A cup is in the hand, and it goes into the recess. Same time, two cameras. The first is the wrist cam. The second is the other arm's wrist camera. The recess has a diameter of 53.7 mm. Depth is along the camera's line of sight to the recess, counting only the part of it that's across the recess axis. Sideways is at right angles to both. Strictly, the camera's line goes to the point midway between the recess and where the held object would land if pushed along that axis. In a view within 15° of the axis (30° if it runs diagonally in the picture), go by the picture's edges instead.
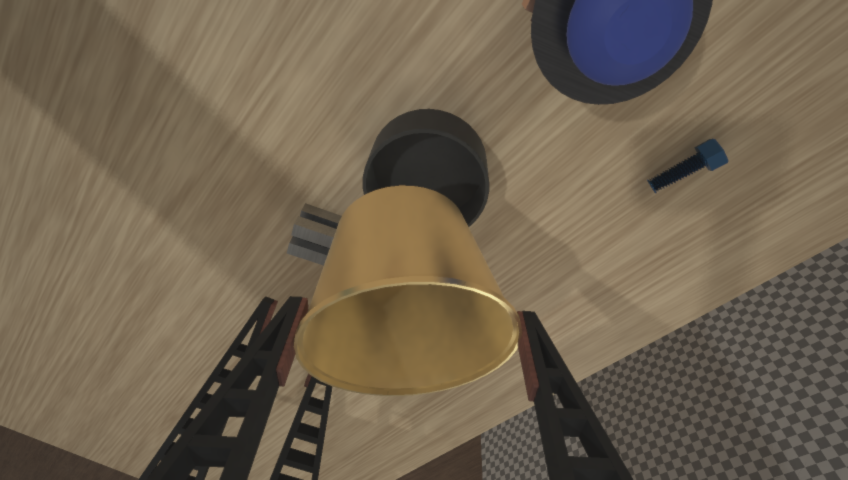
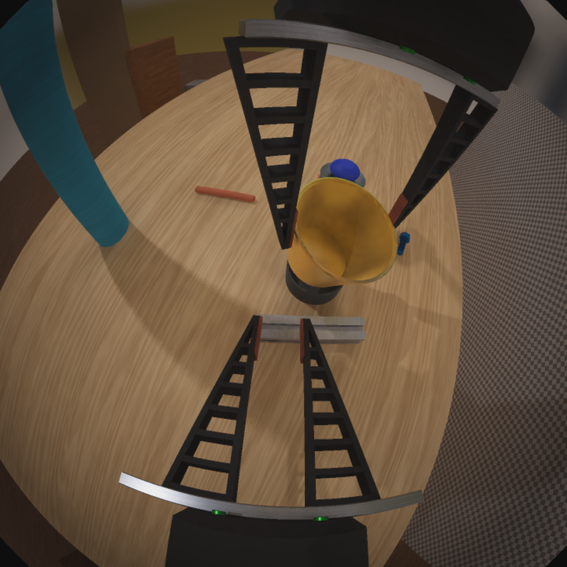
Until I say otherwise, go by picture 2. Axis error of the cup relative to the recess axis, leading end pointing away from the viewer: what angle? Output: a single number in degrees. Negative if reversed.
4.0
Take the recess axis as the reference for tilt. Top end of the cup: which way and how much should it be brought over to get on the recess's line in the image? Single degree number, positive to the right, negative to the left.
-14.4°
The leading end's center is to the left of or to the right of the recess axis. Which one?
Left
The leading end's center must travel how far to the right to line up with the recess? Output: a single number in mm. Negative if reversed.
3.0
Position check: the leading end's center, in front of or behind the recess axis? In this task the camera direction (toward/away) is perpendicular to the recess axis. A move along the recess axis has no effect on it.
In front
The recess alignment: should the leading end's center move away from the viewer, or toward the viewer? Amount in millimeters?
Away, 8.4 mm
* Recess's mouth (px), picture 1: (425, 189)
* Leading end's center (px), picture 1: (401, 233)
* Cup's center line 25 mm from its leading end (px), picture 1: (405, 283)
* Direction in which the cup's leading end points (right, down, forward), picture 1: [-0.08, -0.74, 0.66]
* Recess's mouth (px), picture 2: (318, 266)
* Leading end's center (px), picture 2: (318, 256)
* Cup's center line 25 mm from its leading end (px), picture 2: (331, 242)
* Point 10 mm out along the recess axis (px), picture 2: (320, 260)
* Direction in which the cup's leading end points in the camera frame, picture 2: [-0.27, 0.27, 0.92]
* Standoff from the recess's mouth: 28.4 mm
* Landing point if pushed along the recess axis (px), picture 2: (312, 272)
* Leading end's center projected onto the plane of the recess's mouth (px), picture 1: (408, 197)
